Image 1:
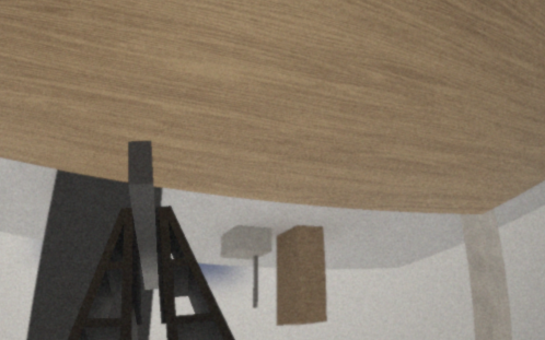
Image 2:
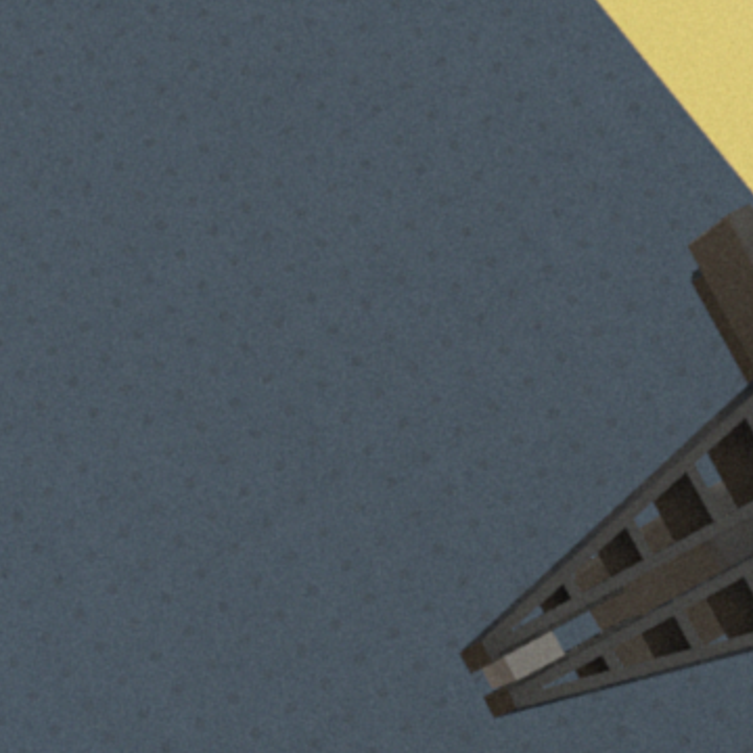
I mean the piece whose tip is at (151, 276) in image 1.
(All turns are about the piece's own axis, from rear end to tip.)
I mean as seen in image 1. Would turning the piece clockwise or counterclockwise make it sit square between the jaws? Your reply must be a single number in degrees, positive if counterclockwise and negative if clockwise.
0

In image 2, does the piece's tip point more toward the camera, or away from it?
toward
